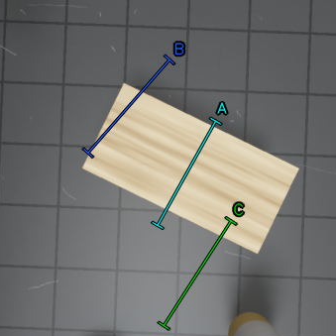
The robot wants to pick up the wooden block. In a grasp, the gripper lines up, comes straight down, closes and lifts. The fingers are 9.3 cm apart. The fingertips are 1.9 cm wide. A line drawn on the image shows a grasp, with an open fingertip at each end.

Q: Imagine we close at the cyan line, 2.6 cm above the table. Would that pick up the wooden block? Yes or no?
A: Yes
